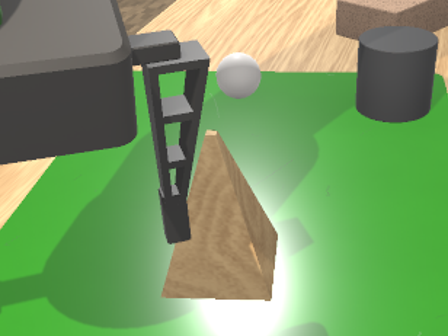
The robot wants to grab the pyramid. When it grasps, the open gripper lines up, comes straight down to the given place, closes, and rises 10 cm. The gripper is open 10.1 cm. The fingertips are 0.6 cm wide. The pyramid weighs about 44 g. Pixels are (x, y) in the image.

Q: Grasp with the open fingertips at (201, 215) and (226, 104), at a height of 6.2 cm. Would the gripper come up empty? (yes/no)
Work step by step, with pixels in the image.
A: Way in: clear.
The fingers overlap it by 1.1 cm from their tips.
Width at the pads: 1.1 cm
Once gripped, the pads press on it about 20° from head-on.
Weight: about 44 g
Center of mass: (219, 231), 0.1 cm horizontally from the middle of where it's gripped
The pads can hold that.
Answer: no
